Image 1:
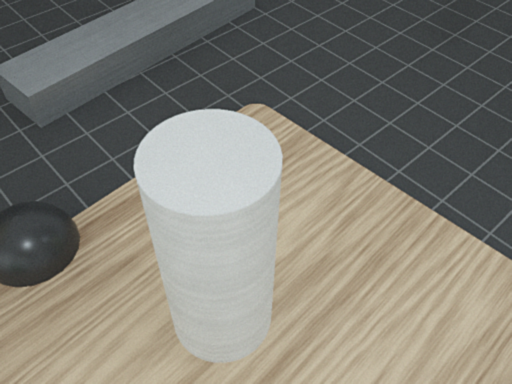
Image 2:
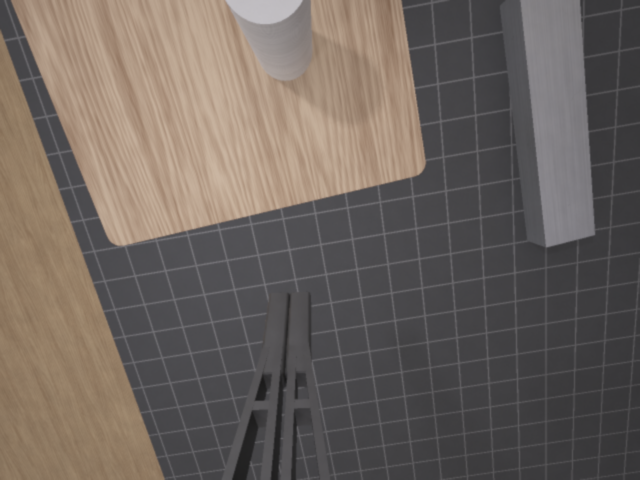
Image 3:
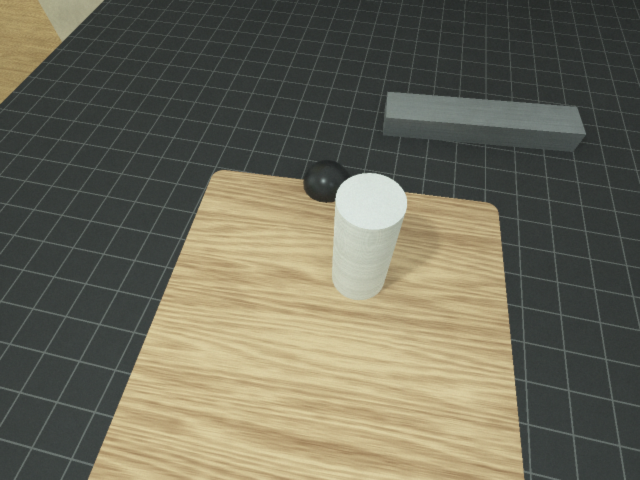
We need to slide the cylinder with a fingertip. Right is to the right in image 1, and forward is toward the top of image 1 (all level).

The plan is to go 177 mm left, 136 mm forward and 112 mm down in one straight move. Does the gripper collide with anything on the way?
No.
